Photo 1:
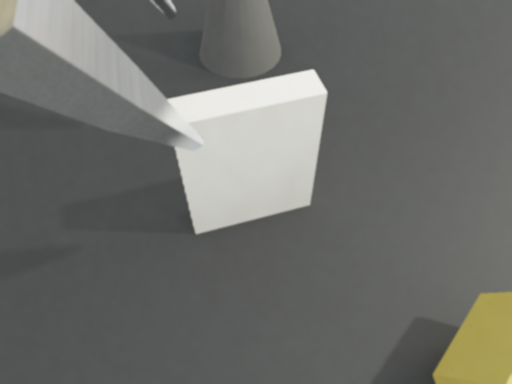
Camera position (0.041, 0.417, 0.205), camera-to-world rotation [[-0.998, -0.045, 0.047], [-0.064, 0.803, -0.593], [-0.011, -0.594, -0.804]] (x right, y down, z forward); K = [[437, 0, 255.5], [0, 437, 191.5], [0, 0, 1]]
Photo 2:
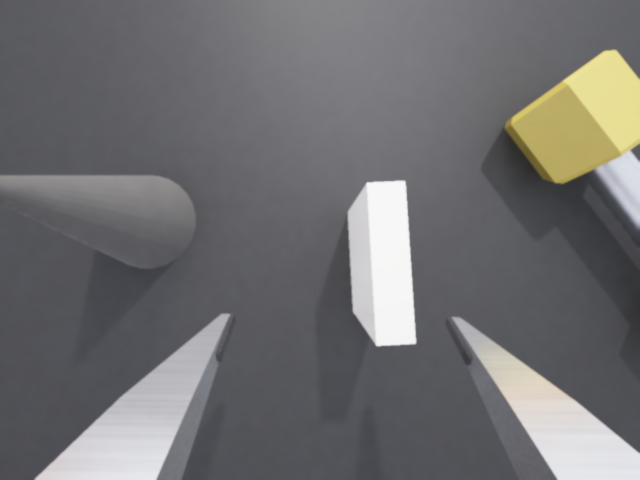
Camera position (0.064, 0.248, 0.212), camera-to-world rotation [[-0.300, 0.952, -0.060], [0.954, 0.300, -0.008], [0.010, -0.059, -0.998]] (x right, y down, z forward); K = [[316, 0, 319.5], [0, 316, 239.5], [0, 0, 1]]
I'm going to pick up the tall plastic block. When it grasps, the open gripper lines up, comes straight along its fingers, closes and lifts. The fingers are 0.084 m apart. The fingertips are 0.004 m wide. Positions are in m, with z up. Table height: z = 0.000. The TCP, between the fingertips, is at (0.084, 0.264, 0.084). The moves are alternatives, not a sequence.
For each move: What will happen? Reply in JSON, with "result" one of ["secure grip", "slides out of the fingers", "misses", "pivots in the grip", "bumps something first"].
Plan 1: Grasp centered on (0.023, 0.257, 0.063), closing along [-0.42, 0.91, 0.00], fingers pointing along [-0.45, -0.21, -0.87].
{"result": "secure grip"}
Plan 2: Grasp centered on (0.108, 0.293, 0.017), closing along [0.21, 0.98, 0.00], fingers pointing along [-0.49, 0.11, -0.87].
{"result": "misses"}
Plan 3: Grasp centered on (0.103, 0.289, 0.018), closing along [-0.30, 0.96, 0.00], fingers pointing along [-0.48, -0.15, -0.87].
{"result": "misses"}
